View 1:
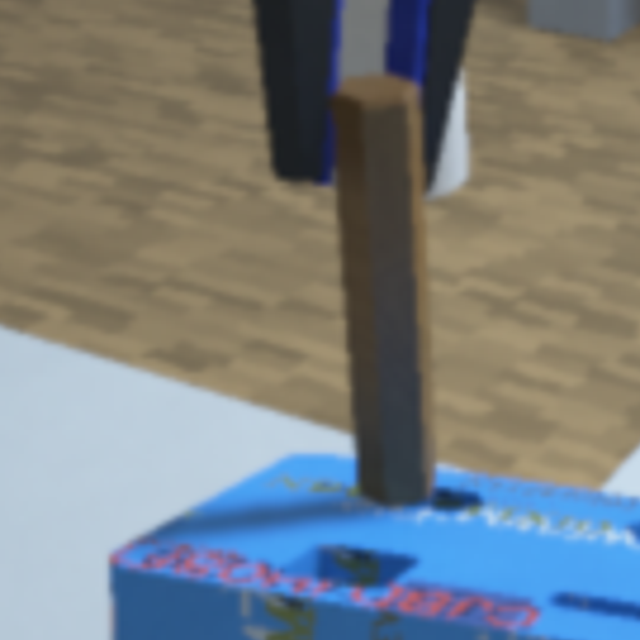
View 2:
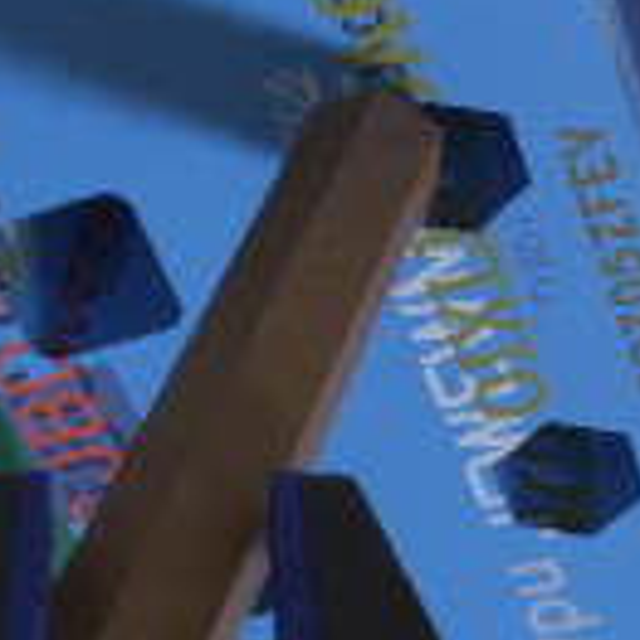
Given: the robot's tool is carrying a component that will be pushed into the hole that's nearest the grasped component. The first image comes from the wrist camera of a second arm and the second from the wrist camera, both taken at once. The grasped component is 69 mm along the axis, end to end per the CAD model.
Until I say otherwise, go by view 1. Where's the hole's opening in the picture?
(442, 499)

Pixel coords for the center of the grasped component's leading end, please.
(397, 491)

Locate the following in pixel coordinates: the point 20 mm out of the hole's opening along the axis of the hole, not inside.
(447, 381)

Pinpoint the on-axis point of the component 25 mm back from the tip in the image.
(389, 356)

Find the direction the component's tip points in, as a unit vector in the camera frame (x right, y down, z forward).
[0.00, 0.82, 0.57]

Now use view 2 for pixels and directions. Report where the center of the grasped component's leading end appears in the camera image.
(378, 140)

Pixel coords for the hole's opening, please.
(451, 169)

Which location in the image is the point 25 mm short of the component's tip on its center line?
(295, 310)

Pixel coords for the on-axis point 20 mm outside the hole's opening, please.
(453, 285)

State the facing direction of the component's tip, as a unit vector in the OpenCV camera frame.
[0.36, -0.65, 0.67]

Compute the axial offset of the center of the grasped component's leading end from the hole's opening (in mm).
2

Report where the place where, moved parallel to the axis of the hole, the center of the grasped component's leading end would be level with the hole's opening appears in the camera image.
(379, 130)

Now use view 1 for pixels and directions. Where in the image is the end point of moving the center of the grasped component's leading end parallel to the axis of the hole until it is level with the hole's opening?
(397, 501)

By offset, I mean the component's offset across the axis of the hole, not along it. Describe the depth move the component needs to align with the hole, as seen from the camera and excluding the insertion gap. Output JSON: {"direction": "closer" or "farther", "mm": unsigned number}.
{"direction": "farther", "mm": 3}

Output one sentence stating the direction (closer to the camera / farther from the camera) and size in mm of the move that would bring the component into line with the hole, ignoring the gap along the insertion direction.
Move it 3 mm farther from the camera.

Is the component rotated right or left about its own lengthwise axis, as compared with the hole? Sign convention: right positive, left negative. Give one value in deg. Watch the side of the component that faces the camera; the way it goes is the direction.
-23

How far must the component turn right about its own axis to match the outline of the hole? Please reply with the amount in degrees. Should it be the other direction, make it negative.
23

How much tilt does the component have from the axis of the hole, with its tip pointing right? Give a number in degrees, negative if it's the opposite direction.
4

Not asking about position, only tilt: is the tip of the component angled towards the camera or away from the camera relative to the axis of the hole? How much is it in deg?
16° away

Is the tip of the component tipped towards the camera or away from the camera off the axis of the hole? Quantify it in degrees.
16° away
